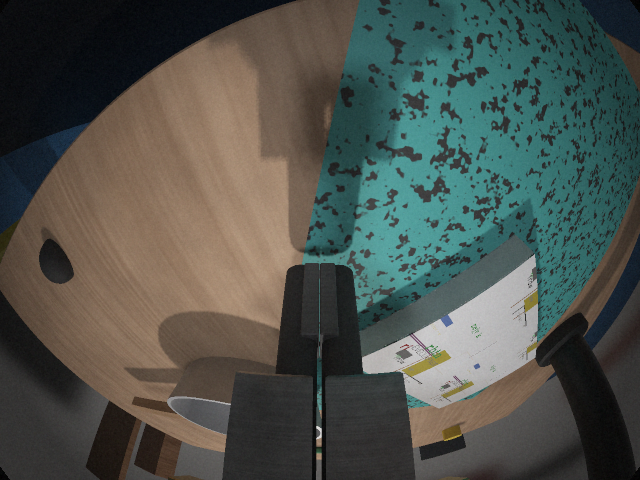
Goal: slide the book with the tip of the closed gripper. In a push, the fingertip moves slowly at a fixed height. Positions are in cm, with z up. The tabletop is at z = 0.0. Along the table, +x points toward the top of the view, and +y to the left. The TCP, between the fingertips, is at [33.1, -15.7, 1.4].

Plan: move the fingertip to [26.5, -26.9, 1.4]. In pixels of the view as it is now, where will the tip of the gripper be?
[472, 341]

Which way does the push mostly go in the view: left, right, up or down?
right

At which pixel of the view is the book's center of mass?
[470, 354]

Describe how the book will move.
It slides, and turns clockwise by about 10° (seen from above).

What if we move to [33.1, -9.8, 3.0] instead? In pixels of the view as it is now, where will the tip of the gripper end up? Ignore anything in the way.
[185, 299]

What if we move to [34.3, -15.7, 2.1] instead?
[319, 268]
